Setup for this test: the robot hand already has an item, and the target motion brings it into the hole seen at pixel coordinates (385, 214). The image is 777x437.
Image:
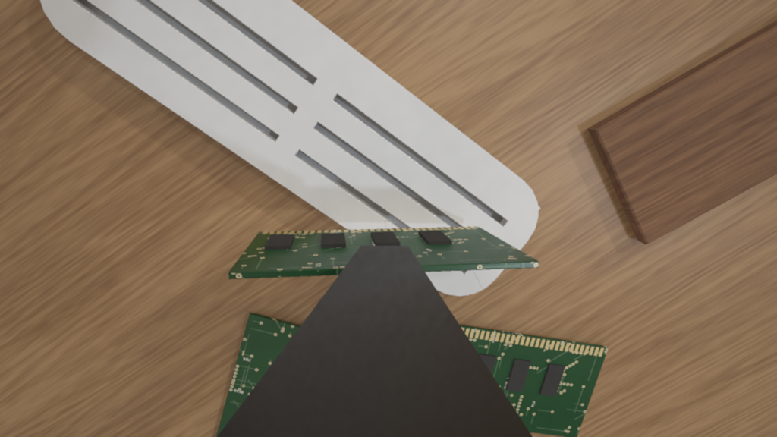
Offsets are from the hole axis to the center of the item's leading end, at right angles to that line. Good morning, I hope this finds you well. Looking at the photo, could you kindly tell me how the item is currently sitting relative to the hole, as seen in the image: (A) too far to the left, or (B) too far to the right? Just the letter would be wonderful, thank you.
A
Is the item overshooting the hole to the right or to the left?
left
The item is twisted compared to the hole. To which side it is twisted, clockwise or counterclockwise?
Counterclockwise
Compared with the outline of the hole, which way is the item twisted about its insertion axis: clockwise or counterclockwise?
It's twisted counterclockwise.
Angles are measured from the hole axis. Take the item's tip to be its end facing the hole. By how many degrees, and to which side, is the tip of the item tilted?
5° to the left
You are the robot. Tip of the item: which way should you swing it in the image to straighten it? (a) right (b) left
a
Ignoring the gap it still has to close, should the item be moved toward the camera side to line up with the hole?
Yes
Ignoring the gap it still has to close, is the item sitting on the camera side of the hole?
No
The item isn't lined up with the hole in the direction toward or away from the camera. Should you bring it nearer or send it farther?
Nearer
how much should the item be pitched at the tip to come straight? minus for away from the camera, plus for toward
+5°
